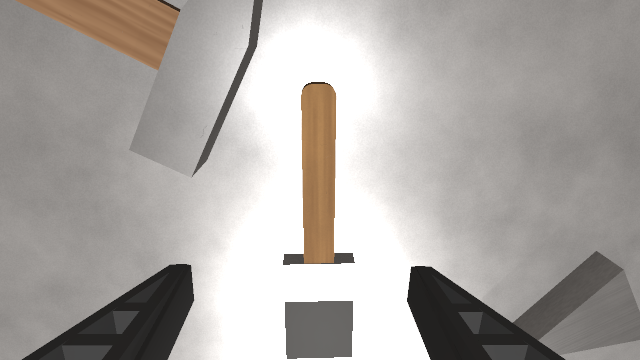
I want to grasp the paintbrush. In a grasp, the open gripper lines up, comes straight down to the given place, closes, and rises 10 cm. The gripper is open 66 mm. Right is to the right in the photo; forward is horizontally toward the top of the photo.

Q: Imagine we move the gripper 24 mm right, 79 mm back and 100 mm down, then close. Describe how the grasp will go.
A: A finger hits the paintbrush on the way in.

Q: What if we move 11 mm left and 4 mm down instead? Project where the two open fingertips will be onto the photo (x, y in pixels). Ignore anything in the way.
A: [160, 276] and [370, 277]

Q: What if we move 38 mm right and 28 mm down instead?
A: [316, 237] and [489, 239]

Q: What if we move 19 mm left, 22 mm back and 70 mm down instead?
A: [199, 238] and [332, 240]

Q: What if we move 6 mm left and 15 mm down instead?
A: [187, 256] and [379, 258]

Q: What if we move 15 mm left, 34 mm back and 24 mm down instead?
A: [181, 321] and [350, 322]

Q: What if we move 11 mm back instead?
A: [196, 311] and [406, 311]
